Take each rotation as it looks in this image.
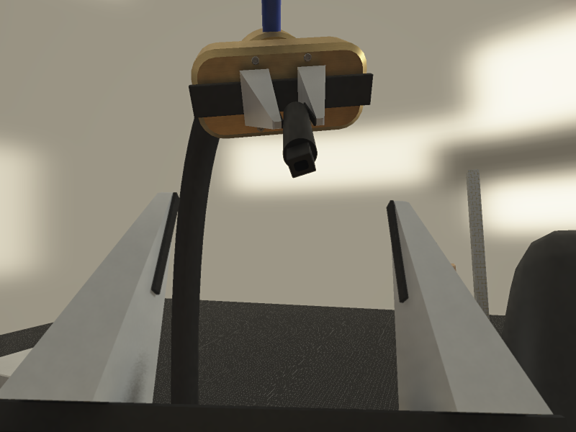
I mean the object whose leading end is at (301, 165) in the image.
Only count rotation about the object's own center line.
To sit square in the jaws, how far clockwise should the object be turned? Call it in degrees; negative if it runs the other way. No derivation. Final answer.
17
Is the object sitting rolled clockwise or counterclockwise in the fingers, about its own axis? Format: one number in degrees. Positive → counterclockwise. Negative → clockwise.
17
